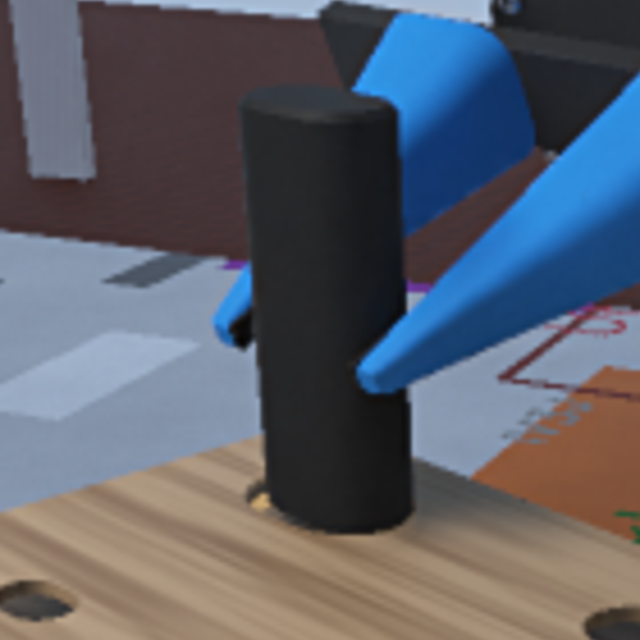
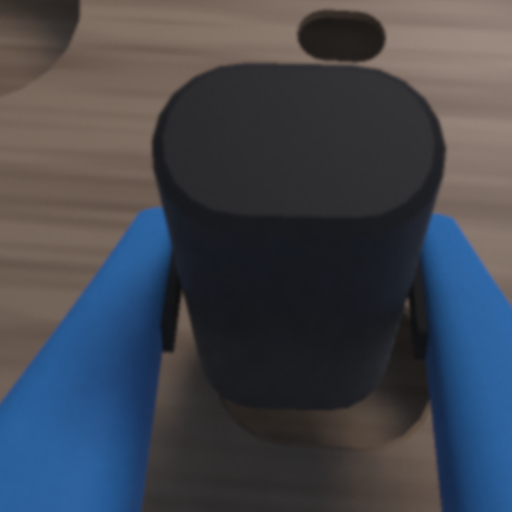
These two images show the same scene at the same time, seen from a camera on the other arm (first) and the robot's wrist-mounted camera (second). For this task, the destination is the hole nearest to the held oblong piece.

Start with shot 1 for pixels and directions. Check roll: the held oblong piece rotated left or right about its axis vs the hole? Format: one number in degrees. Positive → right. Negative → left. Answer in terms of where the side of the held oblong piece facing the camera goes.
3

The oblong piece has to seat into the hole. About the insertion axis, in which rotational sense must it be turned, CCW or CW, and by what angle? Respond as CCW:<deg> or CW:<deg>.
CW:3

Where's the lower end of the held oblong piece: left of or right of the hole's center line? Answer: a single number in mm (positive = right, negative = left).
1.5

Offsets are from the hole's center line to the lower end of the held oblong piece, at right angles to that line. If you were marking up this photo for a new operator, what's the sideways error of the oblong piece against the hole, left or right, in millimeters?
Right, 1.5 mm

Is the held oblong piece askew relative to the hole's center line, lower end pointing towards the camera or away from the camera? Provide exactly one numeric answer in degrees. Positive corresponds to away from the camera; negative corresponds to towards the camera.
0

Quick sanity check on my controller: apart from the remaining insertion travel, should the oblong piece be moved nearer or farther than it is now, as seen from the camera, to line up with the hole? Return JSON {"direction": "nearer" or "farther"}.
{"direction": "farther"}

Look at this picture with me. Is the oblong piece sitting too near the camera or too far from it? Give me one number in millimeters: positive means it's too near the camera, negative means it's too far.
+4.8 mm
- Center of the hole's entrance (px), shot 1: (331, 499)
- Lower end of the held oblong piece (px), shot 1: (340, 509)
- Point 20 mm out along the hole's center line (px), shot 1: (324, 385)
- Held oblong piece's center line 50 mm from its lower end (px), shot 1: (323, 206)
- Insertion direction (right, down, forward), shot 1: [-0.02, 0.90, 0.44]
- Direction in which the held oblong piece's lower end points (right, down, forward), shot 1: [-0.02, 0.90, 0.44]
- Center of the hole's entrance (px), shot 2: (325, 364)
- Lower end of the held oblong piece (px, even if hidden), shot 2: (293, 348)
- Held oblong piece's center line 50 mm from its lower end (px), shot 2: (296, 209)
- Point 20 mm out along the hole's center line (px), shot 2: (329, 320)
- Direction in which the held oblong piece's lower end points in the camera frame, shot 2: [0.01, 0.57, 0.82]
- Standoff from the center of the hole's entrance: 0.2 mm
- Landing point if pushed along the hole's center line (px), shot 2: (293, 348)
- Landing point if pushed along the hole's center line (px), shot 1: (340, 510)
